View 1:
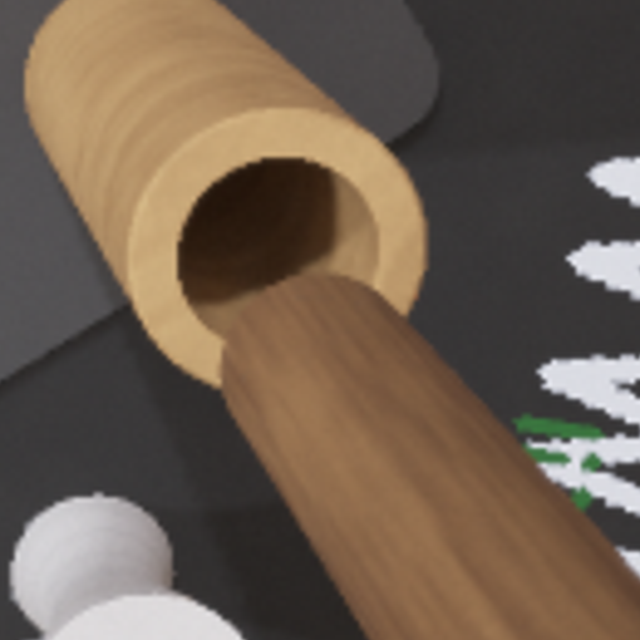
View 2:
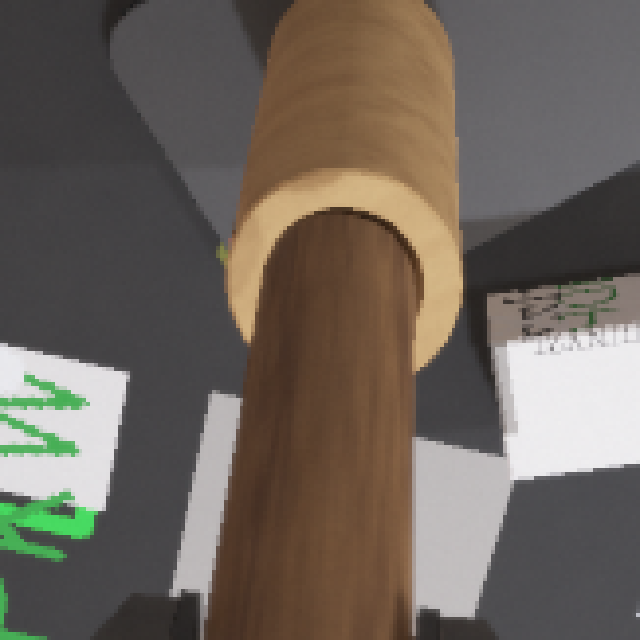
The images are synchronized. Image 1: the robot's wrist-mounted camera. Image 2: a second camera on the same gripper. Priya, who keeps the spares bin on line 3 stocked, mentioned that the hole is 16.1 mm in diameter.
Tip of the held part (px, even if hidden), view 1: x=309, y=357
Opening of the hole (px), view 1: x=277, y=255
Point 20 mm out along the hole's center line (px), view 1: x=334, y=325
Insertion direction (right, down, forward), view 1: [0.01, -0.26, 0.96]
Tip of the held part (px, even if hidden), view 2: x=339, y=279
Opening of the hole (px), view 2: x=344, y=285
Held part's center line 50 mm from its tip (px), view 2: x=318, y=529
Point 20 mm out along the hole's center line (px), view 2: x=337, y=366
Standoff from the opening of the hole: 11.3 mm
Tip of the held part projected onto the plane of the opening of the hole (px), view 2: x=343, y=236
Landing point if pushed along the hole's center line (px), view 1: x=278, y=316
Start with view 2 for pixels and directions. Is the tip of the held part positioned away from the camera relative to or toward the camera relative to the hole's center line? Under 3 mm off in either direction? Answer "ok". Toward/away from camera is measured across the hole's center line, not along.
Toward
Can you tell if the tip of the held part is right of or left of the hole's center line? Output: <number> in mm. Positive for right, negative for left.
-0.5
